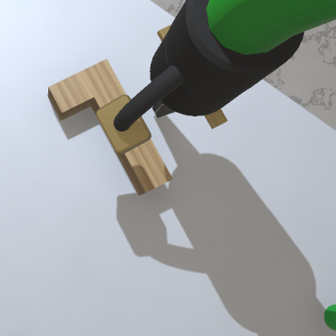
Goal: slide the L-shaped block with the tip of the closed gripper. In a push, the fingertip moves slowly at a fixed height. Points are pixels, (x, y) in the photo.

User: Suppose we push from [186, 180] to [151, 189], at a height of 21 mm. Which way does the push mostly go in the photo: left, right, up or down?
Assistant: left

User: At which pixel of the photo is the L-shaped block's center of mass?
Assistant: [111, 121]

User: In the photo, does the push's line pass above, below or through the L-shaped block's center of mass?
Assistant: Below it

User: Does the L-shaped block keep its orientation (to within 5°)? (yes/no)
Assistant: no
